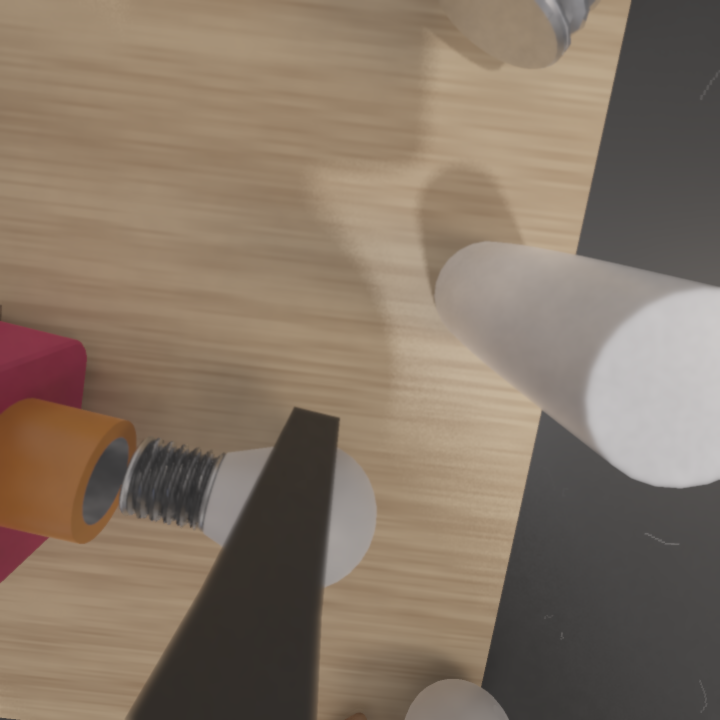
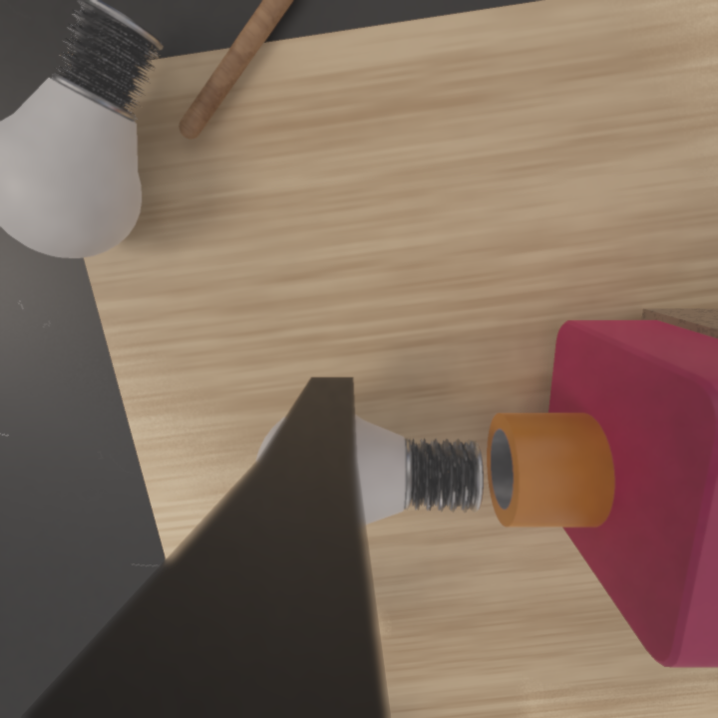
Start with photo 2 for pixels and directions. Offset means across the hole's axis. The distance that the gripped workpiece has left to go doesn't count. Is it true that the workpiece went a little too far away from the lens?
Yes
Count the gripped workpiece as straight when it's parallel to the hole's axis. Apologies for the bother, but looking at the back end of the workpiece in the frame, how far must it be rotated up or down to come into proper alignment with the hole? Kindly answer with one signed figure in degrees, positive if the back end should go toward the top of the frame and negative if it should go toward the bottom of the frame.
-1.8°
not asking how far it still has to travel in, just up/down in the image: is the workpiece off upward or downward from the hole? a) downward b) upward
a
